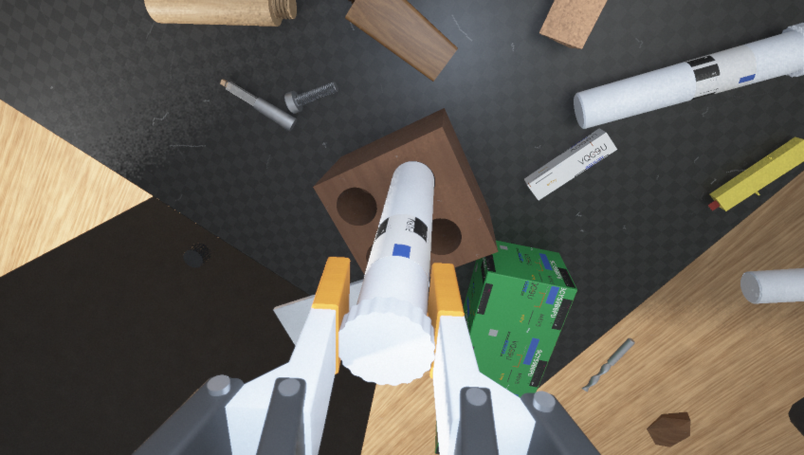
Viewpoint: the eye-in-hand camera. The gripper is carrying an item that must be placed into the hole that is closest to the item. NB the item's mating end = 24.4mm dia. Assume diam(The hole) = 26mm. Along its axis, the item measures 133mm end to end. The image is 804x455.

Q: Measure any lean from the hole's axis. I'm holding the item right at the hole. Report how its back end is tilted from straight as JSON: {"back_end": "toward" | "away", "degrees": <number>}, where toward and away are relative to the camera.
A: {"back_end": "away", "degrees": 4}

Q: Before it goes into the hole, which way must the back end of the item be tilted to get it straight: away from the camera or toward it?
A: The back end must be tilted 4° toward the camera.

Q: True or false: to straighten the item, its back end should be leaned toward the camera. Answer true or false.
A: true

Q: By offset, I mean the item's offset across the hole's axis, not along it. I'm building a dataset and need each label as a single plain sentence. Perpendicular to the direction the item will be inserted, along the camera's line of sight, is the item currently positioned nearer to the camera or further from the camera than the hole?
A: It is positioned nearer to the camera.

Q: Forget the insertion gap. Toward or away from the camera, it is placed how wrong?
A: Too much toward the camera

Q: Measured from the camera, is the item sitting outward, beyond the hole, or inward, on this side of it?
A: Inward

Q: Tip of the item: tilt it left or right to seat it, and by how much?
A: Right by 2°

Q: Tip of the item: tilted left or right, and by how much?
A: Left by 2°

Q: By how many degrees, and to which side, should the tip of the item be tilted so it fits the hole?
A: 2° to the right
